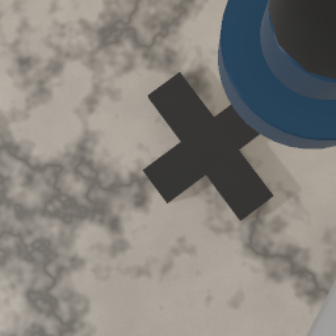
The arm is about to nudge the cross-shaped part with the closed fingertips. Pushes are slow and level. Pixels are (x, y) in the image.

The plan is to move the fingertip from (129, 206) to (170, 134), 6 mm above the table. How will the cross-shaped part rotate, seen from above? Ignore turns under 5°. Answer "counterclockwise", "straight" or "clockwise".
clockwise
